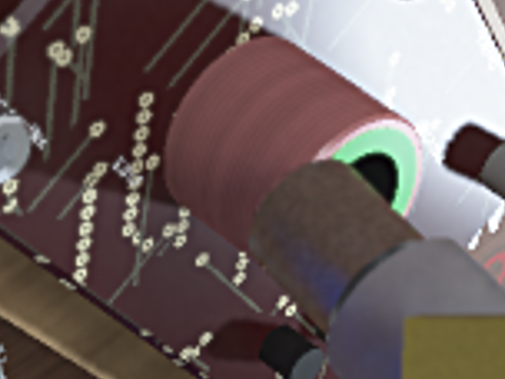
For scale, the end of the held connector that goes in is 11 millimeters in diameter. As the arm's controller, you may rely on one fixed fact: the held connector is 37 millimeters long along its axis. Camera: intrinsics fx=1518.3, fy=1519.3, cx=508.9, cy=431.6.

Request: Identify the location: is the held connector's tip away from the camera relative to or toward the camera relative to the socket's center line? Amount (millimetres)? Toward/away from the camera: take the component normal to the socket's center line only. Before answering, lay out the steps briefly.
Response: Leading end at (291, 201), socket at (353, 208)
Gap along the axis ≈ 2.4 mm
Pushed straight in, it lands at (272, 187)
Its miss has a component of 78.6 px toward the camera
Scale that way ≈ 6.37 px/mm
Offset = 78.6 / 6.37 = 12.3 mm
Answer: toward, 12.3 mm
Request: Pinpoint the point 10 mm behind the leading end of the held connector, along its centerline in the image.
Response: (366, 277)
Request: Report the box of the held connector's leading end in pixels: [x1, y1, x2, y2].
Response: [253, 163, 329, 238]
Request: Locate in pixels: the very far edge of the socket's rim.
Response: (379, 227)
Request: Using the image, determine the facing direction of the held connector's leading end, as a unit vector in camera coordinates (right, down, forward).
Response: [-0.65, -0.66, 0.38]
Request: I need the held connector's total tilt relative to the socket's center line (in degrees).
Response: 8 deg
